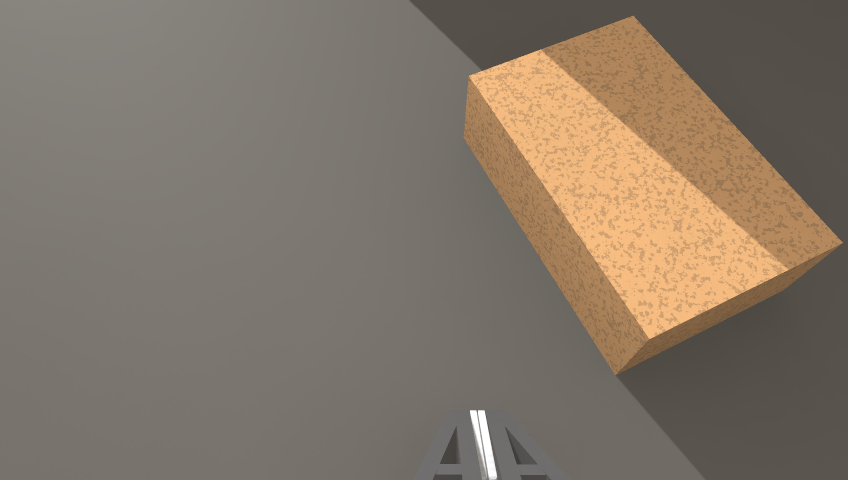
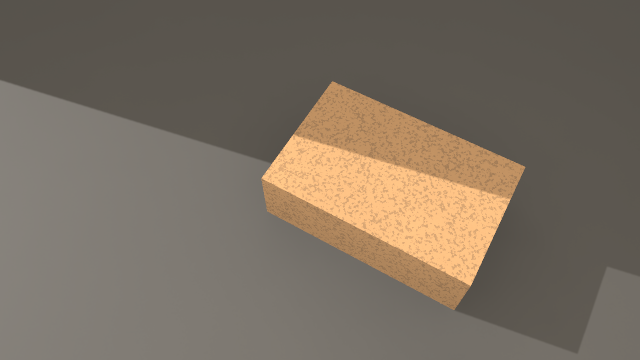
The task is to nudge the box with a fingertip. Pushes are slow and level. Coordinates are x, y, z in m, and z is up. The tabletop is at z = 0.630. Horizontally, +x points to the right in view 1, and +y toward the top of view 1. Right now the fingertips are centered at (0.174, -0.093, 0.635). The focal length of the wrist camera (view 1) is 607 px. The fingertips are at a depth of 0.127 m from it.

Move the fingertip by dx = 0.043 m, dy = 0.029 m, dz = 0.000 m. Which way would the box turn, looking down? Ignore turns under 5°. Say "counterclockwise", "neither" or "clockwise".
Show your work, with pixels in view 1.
The push goes from (476, 442) to (659, 312).
In view 1, it goes mostly right.
The center of mass is at (624, 182). Projected to the push's height, it's at (616, 198).
The push's line passes below the center of mass.
Pushing right, below the center of mass, turns it counterclockwise.
Answer: counterclockwise
